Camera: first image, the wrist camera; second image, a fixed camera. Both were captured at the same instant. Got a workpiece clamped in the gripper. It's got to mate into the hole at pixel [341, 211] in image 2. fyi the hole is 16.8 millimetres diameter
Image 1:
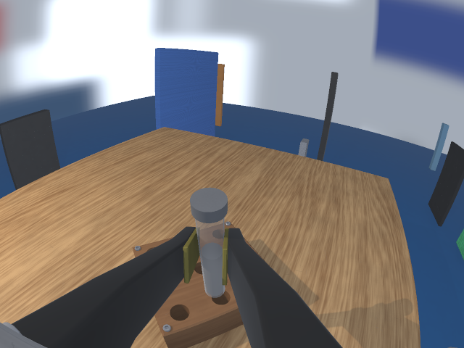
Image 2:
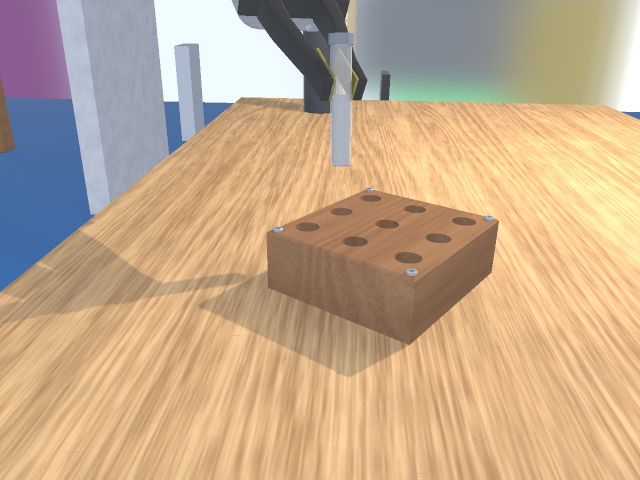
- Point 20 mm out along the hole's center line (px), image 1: (221, 284)
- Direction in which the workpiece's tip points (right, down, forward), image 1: [-0.02, 0.82, 0.57]
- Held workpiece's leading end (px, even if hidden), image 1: (214, 289)
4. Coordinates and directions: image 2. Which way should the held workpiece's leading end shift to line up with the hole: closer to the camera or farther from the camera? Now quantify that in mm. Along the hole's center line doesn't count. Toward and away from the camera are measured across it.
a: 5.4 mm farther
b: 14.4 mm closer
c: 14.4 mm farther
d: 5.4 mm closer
b
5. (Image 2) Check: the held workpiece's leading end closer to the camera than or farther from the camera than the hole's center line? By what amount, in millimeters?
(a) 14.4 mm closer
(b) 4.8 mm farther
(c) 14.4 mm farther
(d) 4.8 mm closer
c
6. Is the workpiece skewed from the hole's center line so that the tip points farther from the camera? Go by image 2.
No
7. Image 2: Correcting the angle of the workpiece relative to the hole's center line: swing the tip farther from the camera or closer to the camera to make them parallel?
Farther
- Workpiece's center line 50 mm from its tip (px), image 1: (212, 251)
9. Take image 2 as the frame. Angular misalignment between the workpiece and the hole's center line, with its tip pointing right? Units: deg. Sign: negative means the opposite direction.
+1.3
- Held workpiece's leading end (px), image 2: (340, 165)
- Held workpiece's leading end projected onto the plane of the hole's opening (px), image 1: (214, 309)
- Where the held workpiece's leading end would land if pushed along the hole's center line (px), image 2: (339, 205)
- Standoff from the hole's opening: 30.8 mm
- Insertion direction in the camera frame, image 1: [-0.06, 0.89, 0.45]
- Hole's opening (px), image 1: (221, 297)
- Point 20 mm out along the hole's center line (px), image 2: (341, 185)
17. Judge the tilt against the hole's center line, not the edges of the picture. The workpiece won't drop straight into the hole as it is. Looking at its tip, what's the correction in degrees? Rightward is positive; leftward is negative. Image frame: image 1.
-2.4°
